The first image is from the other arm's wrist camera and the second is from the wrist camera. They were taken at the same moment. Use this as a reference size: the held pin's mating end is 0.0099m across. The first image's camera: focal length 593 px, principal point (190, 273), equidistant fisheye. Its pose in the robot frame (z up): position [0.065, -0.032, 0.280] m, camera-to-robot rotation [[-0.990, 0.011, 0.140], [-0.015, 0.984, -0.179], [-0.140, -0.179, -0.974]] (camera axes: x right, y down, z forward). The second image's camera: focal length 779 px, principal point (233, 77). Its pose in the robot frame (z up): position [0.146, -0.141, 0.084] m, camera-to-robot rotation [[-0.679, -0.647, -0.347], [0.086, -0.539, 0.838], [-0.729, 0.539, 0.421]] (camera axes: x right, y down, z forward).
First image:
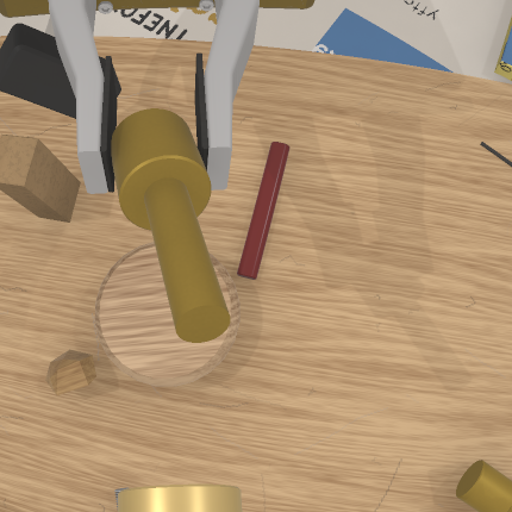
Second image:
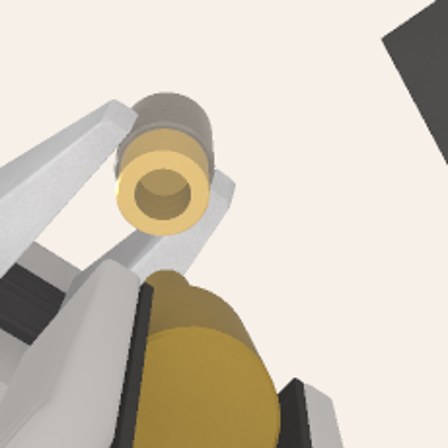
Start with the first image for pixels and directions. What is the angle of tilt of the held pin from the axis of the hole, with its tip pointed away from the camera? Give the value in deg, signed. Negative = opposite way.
-19
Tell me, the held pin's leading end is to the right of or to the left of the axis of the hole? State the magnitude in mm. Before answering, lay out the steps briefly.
Tip at (203, 324), hole at (179, 491)
Gap along the axis ≈ 28.4 mm
Pushed straight in, it lands at (211, 486)
Its miss has a component of 32.3 px to the right
Scale that way ≈ 6.09 px/mm
Offset = 32.3 / 6.09 = 5.3 mm
So: Right, 5.3 mm
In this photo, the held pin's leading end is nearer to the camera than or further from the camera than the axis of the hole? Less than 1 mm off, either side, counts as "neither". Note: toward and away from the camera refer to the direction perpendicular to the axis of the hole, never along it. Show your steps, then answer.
The first image: tip at (203, 324), hole at (179, 491)
The second image: tip at (165, 296), hole at (162, 194)
Let g be the gap along the axis, d the offset away from the first image's camera, and s the offset to the right in the first image
s ≈ 5.3 mm
In the first image it looks 28.7 mm out along the axis: 0.99 g - 0.1 d = 28.7
In the second image it looks 18.7 mm out along the axis: 0.45 g - 0.74 d + 0.51 s = 18.7
Solving: g = 28.6 mm, d = -4.2 mm
So: Nearer
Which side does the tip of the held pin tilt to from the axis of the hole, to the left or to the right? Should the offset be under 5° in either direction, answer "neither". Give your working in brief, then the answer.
Tip at (203, 324)
50 mm back along its center line: (157, 167)
If it were straight, that would be at (191, 111)
The difference has a component of 36.5 px to the left
At about 4.39 px/mm, that's 36.5 / 4.39 = 8.3 mm
Its rear end leans asin(8.3 / 50) = 10° that way, so its tip points to the right
So: Right
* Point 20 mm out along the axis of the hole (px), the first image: (175, 379)
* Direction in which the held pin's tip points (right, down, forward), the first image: [0.20, 0.68, -0.70]
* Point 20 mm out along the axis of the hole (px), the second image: (159, 240)
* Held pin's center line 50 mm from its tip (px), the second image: (181, 389)
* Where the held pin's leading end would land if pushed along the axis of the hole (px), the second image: (169, 222)
